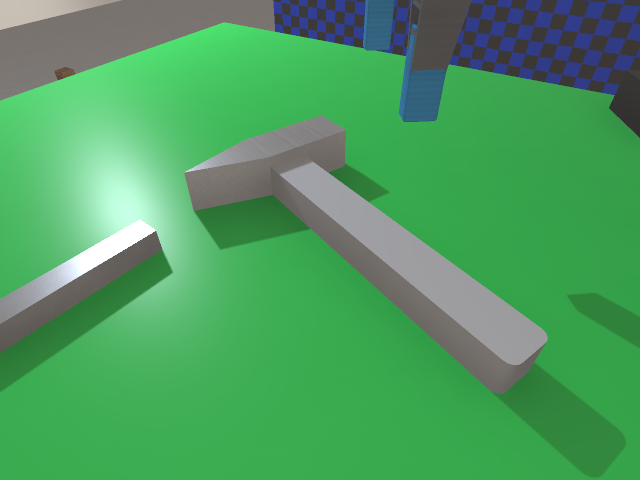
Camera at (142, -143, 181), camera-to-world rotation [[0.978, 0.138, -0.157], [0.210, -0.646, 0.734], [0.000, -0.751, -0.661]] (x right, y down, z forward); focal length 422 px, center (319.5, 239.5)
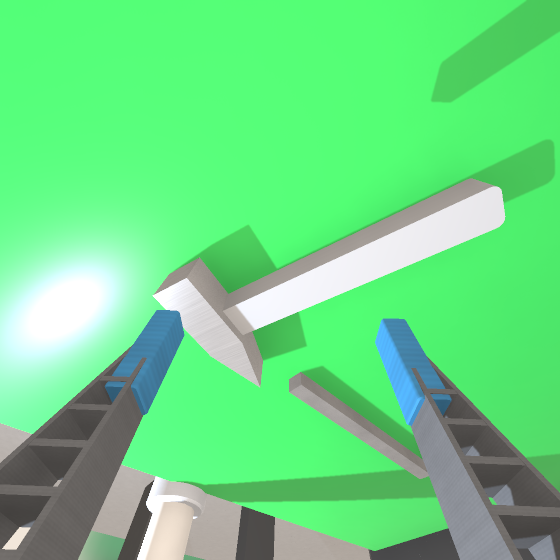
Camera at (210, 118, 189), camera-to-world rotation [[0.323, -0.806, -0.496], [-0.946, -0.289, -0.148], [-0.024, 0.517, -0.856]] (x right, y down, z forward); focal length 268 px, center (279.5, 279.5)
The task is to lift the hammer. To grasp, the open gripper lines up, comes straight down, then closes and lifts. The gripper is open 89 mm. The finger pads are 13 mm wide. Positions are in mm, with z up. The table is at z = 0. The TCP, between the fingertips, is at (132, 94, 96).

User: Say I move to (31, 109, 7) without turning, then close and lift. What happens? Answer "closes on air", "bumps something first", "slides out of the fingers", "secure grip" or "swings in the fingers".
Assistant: swings in the fingers

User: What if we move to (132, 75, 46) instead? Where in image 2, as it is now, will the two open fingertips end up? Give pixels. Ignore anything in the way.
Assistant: (238, 279) and (380, 284)

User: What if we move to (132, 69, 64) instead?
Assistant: (244, 299) and (400, 304)

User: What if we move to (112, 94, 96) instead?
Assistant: (176, 352) and (357, 359)

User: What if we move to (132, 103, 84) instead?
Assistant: (171, 302) and (354, 309)
